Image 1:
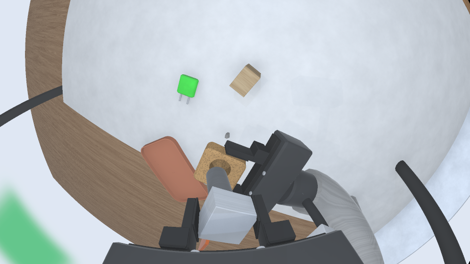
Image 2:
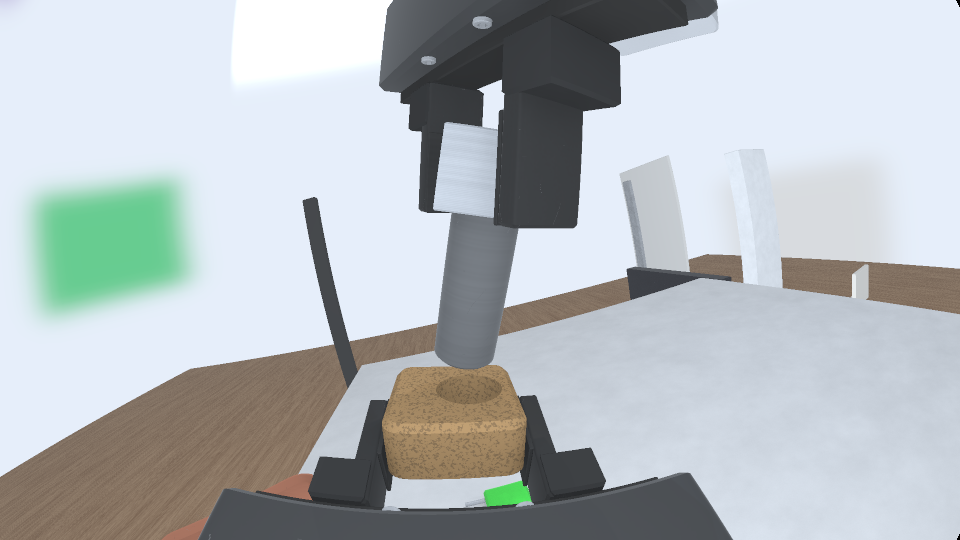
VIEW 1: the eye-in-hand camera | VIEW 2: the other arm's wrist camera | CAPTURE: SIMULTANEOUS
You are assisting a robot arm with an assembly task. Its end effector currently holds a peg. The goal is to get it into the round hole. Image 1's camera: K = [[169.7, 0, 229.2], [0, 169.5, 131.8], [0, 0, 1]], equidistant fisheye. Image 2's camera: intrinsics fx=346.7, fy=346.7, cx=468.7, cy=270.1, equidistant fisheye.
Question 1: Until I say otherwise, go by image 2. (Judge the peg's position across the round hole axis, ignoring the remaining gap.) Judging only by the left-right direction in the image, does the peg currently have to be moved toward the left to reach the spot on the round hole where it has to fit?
No

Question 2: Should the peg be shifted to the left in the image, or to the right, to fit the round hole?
It should be shifted to the right.

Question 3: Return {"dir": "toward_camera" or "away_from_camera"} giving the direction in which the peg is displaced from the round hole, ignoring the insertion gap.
{"dir": "away_from_camera"}

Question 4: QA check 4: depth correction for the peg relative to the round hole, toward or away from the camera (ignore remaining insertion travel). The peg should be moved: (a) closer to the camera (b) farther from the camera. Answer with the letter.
a

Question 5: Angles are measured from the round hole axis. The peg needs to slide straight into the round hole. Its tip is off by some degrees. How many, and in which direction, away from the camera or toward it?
11 degrees, away from the camera.
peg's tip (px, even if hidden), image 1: [216, 175]
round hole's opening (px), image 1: [219, 168]
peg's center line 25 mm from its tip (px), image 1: [219, 188]
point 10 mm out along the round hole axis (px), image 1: [218, 173]
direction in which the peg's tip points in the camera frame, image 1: [-0.18, -0.26, 0.95]
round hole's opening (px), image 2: [469, 388]
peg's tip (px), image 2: [463, 354]
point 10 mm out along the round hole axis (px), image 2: [468, 363]
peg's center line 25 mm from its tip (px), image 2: [474, 291]
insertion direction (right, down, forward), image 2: [0.02, 0.99, 0.12]
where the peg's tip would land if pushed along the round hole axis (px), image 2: [464, 386]
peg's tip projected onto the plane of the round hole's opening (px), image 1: [217, 169]

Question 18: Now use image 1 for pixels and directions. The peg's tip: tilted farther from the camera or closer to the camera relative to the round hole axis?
farther

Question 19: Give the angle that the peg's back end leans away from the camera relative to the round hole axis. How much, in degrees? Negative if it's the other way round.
-6
